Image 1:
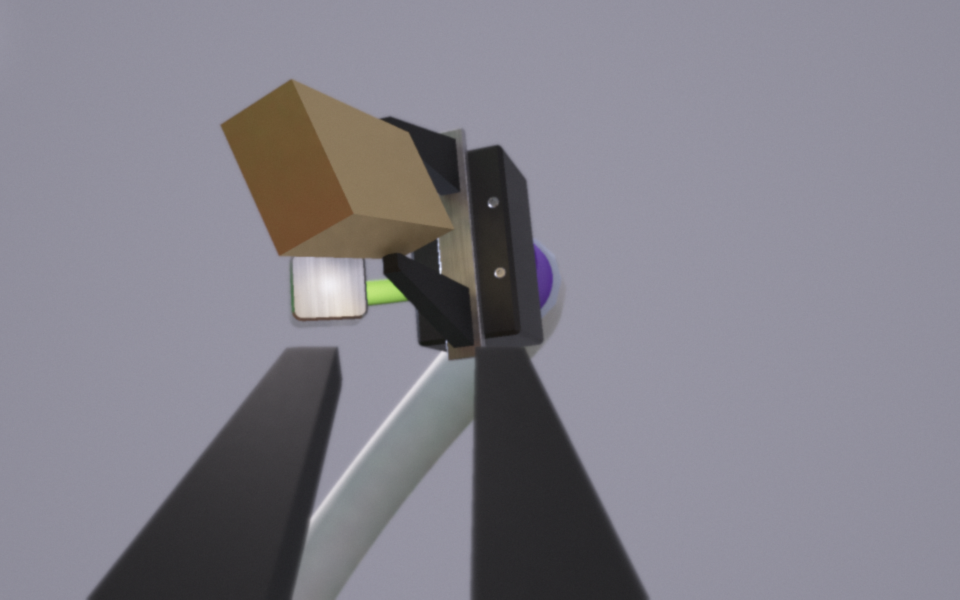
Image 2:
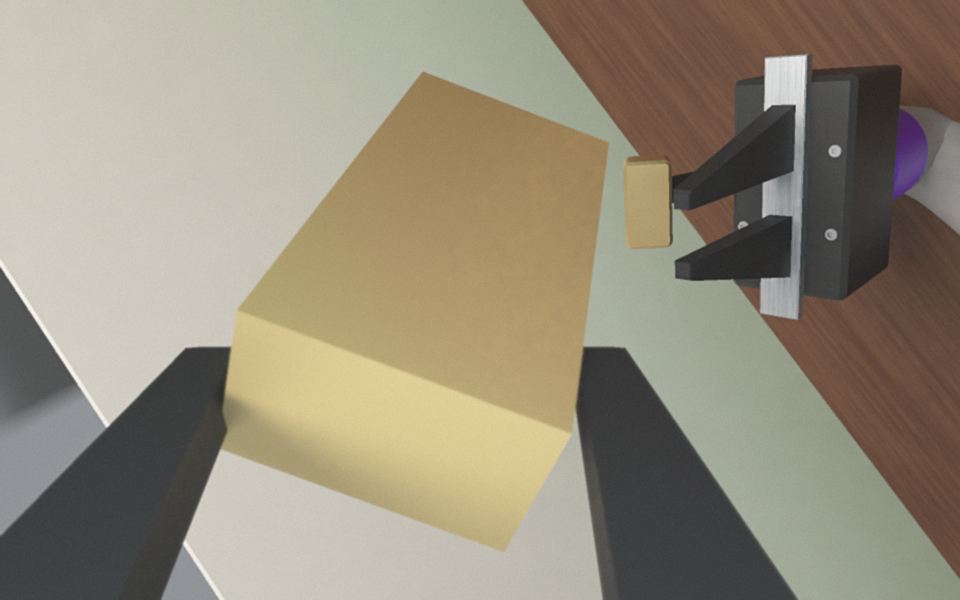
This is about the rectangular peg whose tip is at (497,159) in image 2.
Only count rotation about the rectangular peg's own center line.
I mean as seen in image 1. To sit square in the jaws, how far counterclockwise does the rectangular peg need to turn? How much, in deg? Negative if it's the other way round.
-18

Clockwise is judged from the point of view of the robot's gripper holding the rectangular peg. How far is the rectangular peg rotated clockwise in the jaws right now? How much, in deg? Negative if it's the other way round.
+18

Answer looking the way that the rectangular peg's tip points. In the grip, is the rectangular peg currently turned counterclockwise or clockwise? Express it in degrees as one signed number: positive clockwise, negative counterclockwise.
+18

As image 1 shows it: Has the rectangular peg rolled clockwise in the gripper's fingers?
No
